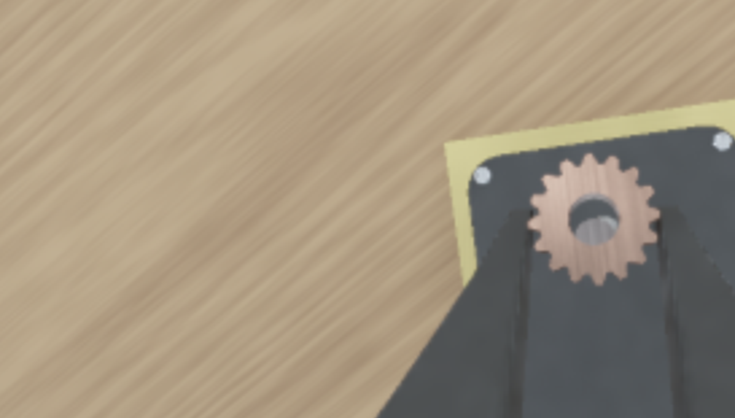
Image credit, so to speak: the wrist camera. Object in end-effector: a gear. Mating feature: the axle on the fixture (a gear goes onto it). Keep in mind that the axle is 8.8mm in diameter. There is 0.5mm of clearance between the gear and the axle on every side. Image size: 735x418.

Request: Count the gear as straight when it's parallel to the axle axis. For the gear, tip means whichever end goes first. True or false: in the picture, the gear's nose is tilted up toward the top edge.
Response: False
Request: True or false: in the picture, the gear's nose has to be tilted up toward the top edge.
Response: True
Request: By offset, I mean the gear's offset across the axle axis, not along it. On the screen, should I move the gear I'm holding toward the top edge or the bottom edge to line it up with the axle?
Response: bottom
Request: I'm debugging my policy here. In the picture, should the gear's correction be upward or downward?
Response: Downward
